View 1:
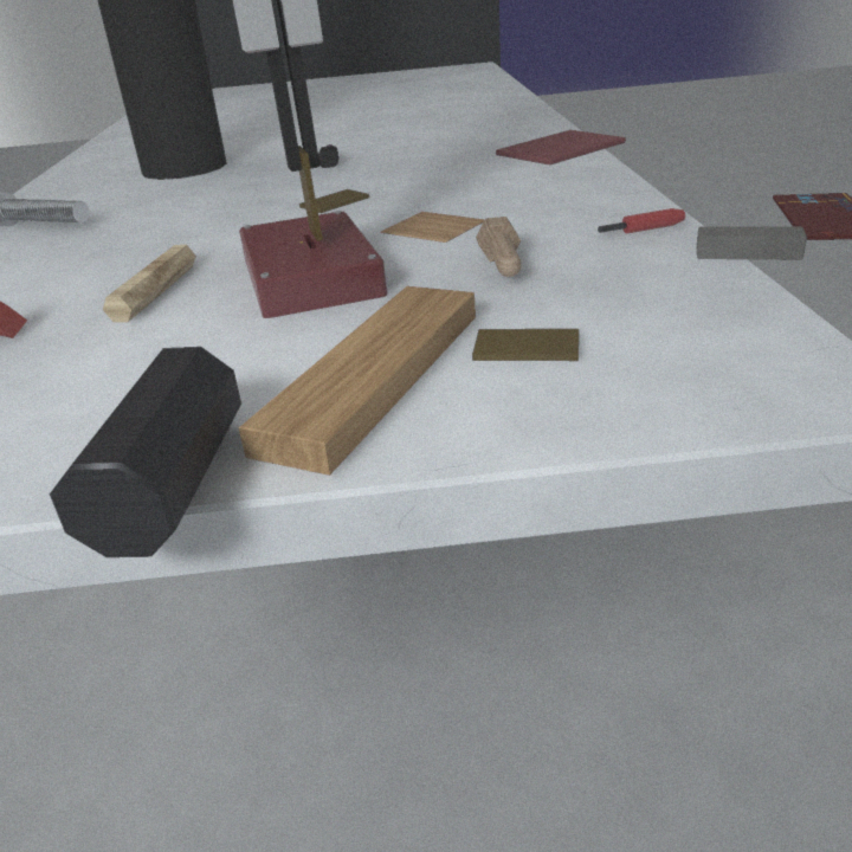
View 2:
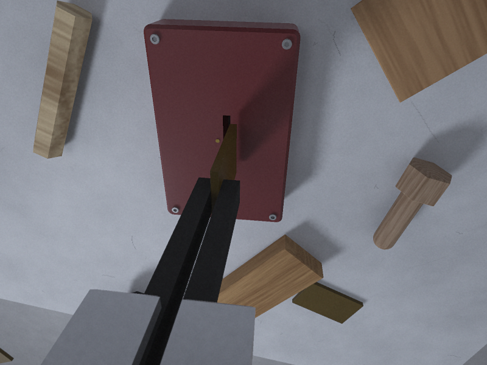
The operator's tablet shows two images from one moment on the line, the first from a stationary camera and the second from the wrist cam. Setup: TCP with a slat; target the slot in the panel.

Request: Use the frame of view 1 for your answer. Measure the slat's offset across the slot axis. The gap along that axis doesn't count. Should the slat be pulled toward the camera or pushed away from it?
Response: pushed

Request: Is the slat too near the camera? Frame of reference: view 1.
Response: Yes

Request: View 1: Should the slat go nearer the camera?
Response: No

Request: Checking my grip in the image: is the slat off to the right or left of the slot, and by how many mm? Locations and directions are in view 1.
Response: Right, 4.0 mm

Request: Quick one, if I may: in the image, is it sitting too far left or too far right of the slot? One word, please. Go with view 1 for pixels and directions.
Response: right
